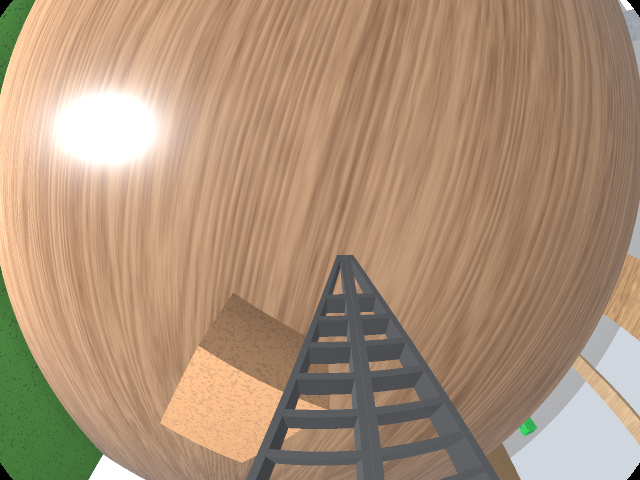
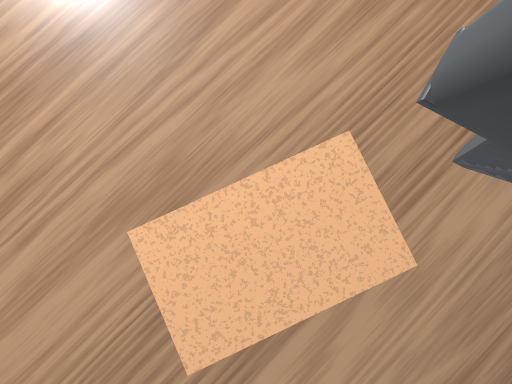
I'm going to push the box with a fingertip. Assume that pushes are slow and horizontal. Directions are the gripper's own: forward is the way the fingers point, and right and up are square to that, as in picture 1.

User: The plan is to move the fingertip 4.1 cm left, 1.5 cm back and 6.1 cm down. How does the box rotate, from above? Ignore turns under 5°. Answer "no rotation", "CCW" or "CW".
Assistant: no rotation

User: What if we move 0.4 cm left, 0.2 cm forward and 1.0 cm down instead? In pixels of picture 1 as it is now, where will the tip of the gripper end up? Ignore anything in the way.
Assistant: [335, 275]

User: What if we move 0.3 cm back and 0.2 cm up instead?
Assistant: [345, 260]

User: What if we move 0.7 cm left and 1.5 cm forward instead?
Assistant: [328, 244]
